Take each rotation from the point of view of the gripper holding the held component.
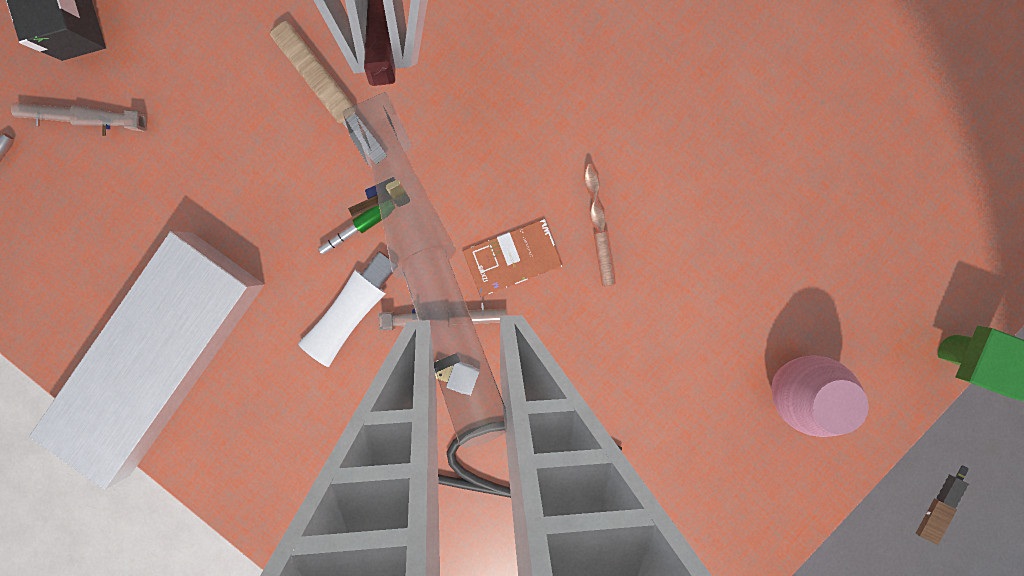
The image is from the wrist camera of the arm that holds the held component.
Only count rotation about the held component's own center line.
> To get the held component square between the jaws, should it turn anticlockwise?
no
